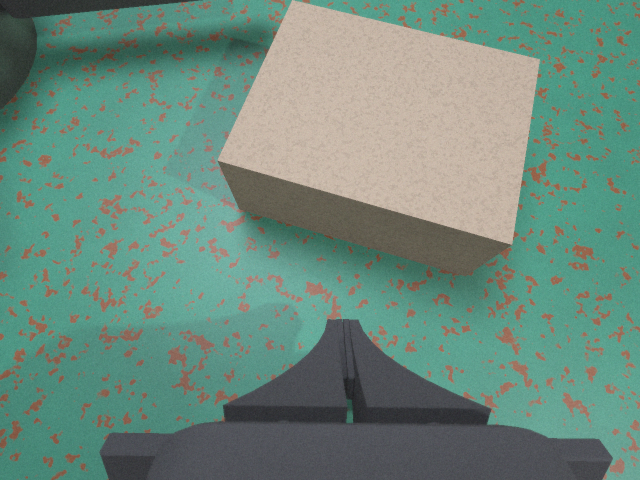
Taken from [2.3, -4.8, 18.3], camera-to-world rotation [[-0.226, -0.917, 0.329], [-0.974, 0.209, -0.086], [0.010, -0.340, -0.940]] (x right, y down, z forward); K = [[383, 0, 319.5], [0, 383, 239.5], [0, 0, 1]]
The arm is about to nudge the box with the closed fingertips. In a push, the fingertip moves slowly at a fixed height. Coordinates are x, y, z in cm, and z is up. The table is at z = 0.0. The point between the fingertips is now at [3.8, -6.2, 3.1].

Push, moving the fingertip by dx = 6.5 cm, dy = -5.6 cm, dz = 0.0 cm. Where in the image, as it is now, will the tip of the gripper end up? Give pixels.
[426, 160]

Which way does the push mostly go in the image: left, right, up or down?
up

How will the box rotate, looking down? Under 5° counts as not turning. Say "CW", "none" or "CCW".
CCW

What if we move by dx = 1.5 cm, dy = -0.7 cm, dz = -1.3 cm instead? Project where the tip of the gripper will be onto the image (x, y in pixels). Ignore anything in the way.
[347, 294]

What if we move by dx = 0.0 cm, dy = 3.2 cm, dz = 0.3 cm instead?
[260, 347]

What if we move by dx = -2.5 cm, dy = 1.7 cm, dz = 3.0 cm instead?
[313, 414]

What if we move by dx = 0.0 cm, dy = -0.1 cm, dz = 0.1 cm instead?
[344, 327]

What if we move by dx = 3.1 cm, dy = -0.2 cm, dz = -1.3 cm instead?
[328, 261]
